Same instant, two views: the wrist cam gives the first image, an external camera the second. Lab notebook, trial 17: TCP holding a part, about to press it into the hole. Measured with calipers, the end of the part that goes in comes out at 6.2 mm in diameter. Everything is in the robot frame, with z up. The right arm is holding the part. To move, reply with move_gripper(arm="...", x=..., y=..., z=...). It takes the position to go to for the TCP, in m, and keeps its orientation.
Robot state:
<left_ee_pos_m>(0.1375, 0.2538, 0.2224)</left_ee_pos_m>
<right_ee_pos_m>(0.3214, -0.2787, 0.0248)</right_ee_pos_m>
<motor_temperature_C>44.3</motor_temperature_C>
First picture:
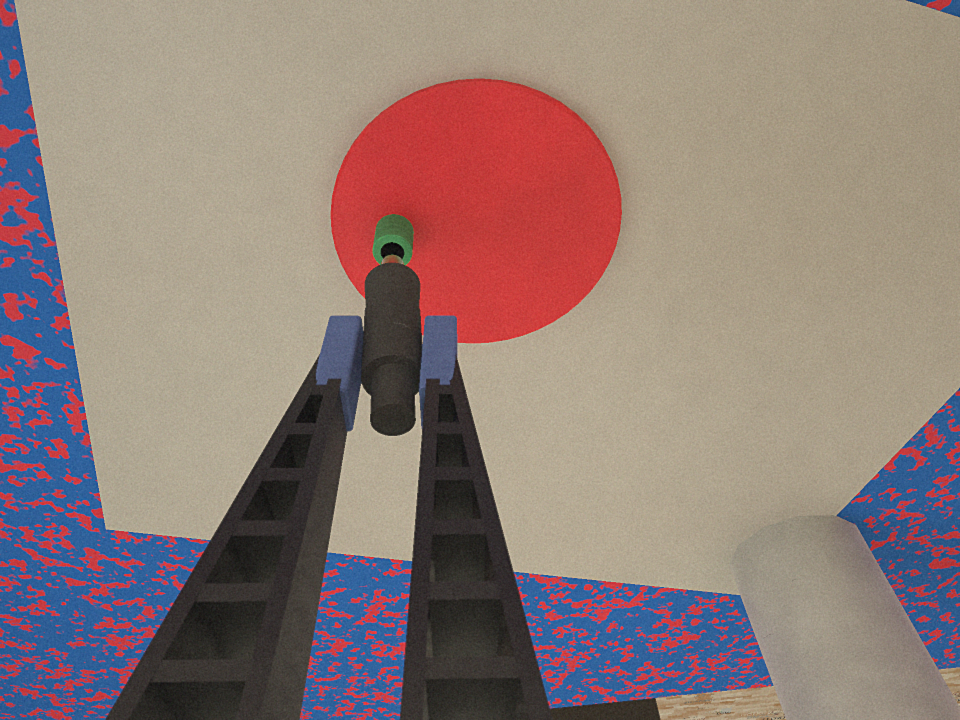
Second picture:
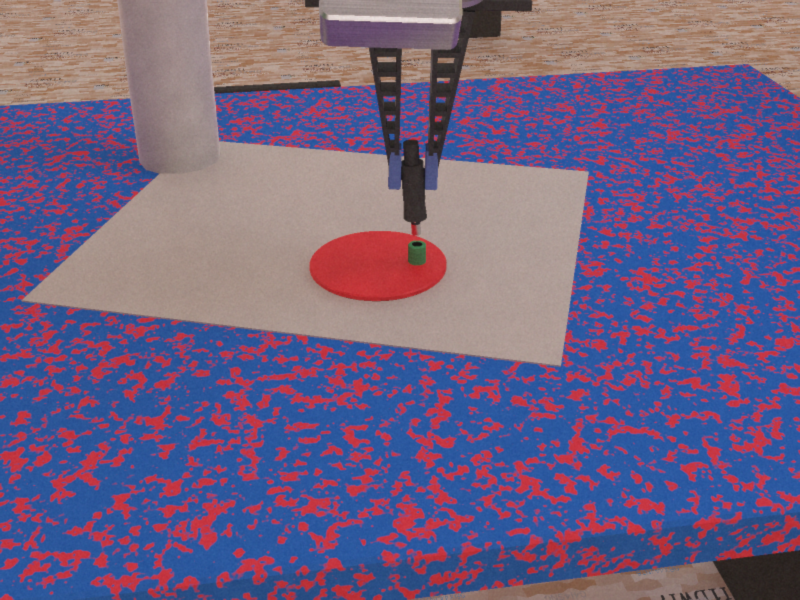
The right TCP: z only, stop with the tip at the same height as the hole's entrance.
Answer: move_gripper(arm="right", x=0.3214, y=-0.2787, z=0.0164)
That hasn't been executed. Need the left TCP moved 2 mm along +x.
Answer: move_gripper(arm="left", x=0.1395, y=0.2538, z=0.2224)
